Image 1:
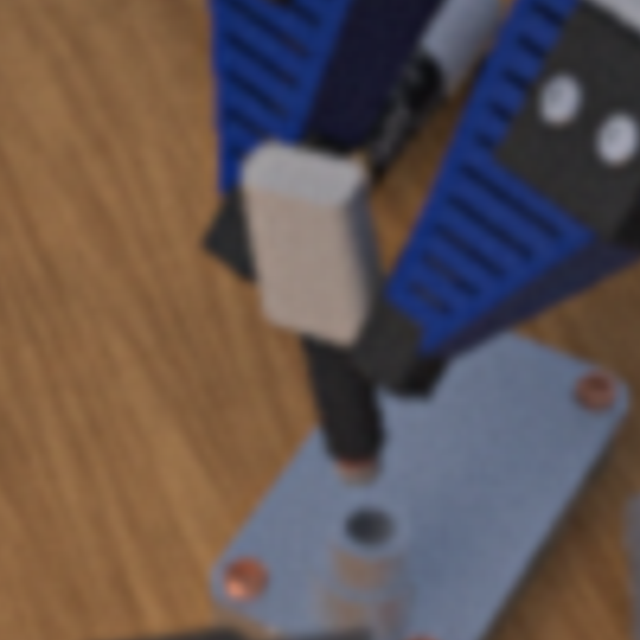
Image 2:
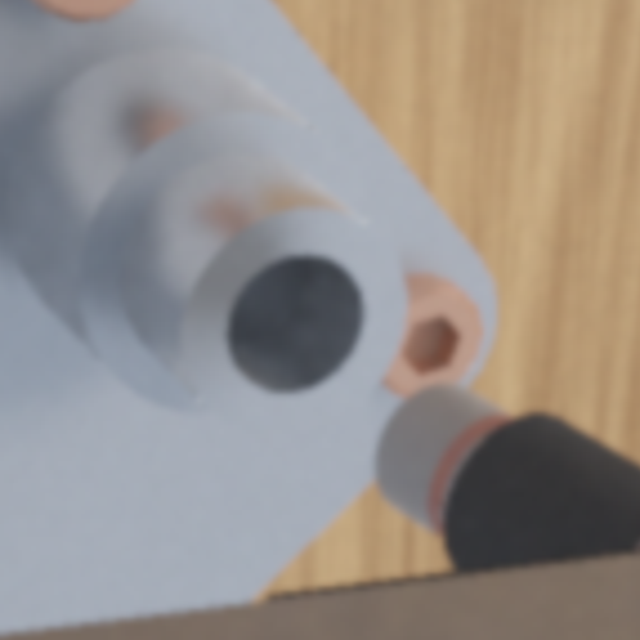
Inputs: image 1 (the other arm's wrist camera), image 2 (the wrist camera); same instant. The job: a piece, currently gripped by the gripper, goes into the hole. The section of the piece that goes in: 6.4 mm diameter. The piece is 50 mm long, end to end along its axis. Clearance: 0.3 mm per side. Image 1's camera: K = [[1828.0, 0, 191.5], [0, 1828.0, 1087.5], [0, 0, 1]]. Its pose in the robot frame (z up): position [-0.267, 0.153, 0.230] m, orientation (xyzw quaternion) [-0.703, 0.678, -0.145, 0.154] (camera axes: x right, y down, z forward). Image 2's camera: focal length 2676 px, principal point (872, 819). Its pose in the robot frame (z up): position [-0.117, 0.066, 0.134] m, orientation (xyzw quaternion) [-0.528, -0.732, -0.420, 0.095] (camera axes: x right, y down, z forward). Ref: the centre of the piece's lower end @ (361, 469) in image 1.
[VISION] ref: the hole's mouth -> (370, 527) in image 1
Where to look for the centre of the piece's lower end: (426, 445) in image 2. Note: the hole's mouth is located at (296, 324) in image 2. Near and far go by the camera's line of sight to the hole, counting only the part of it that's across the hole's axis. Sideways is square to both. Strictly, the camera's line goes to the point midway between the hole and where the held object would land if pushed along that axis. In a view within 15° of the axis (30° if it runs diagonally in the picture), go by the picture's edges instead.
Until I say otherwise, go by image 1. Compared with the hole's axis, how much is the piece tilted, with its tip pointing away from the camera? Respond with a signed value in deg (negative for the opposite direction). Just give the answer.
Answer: +4

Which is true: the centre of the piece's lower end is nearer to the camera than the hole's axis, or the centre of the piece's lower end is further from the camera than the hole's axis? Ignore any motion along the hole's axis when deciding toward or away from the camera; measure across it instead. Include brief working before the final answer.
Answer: Image 1: tip at (361, 469), hole at (370, 527)
Image 2: tip at (426, 445), hole at (296, 324)
Let g be the gap along the axis, d the offset away from image 1's camera, and s the offset to the right in image 1
s ≈ -2.1 mm
In image 1 it looks 7.4 mm out along the axis: 0.67 g + 0.75 d = 7.4
In image 2 it looks 0.2 mm across the axis (down is positive): 0.95 d + 0.31 s = 0.2
Solving: g = 10.0 mm, d = 0.9 mm
Final answer: Further

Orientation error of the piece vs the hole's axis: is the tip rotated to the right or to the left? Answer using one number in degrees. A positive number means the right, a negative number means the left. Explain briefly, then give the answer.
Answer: Tip at (361, 469)
30 mm back along its center line: (327, 306)
If it were straight, that would be at (380, 292)
The difference has a component of 50.9 px to the left
At about 8.18 px/mm, that's 50.9 / 8.18 = 6.2 mm
Its rear end leans asin(6.2 / 30) = 12° that way, so its tip points to the right
Final answer: +12

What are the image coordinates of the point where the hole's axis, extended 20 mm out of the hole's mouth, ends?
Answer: (382, 422)

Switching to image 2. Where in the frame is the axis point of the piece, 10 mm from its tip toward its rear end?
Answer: (577, 538)

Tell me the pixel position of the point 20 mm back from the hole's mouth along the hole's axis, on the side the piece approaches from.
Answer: (507, 512)

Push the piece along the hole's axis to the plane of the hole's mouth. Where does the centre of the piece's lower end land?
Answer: (325, 354)

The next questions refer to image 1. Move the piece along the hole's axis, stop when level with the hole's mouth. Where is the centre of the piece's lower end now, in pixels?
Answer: (355, 521)
